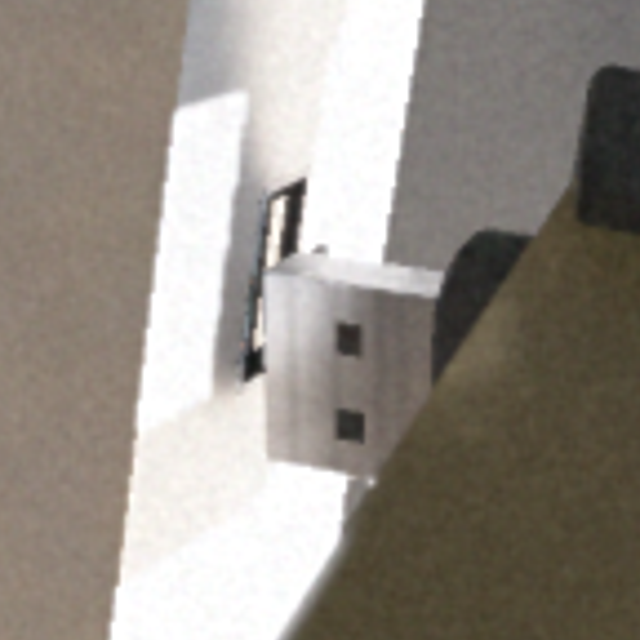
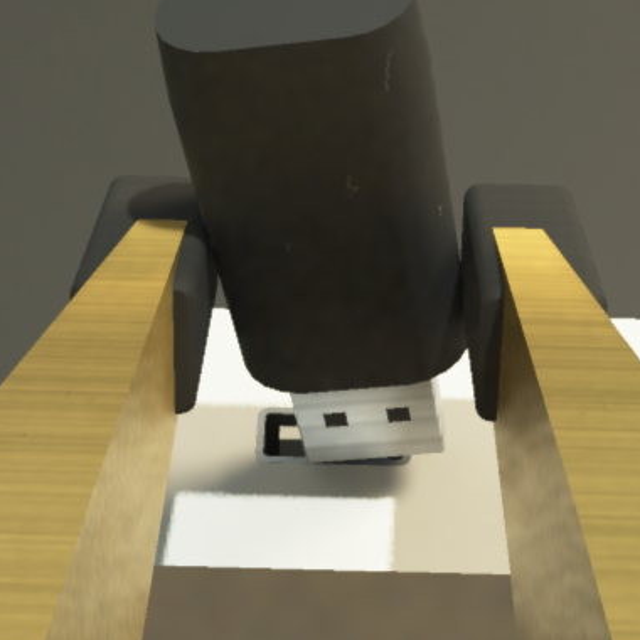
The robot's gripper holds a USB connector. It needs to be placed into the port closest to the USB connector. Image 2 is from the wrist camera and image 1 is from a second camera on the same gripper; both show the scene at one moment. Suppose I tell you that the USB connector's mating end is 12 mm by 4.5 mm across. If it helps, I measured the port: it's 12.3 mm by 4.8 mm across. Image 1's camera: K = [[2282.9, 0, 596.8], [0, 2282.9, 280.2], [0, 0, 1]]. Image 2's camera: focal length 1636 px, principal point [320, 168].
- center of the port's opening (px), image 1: [273, 280]
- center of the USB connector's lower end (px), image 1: [280, 356]
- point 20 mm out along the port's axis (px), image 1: [579, 384]
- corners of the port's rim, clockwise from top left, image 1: [266, 194], [307, 174], [280, 361], [240, 386]
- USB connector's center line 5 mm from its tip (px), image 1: [356, 368]
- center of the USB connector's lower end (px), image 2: [376, 438]
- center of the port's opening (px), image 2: [333, 436]
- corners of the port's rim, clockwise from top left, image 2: [265, 412], [403, 416], [403, 460], [262, 456]
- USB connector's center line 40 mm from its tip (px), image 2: [300, 83]
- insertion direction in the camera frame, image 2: [-0.01, 0.74, 0.67]
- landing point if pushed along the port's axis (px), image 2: [375, 453]
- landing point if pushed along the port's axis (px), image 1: [251, 345]
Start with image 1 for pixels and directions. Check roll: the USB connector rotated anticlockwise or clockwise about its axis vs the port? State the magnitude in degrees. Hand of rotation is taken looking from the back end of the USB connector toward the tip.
0°
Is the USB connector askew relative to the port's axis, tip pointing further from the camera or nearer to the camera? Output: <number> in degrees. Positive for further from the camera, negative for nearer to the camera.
4
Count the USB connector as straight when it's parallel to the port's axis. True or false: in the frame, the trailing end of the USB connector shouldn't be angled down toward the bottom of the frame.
False
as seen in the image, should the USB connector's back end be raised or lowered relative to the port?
it should be lowered.
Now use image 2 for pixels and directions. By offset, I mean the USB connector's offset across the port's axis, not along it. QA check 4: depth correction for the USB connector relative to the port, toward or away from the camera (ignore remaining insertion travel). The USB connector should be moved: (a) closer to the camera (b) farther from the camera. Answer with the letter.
b
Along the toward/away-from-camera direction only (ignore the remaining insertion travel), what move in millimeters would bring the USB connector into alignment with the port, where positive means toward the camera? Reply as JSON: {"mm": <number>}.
{"mm": -2}
